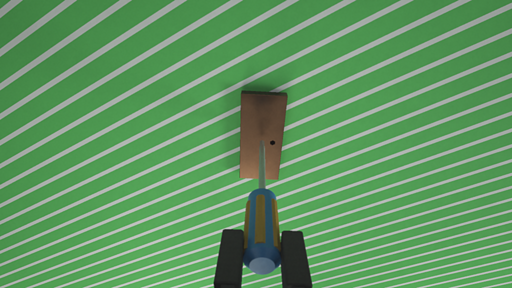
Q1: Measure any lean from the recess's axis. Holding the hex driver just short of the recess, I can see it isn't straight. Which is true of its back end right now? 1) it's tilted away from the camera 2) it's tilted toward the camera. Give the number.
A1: 2
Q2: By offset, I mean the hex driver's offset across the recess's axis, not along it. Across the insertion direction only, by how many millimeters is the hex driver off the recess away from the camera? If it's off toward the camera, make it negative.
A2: -5.9 mm
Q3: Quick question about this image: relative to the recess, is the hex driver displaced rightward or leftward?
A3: It's displaced leftward.
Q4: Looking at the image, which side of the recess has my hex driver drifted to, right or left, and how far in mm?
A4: Left, 9.7 mm
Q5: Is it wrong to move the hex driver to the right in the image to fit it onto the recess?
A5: No
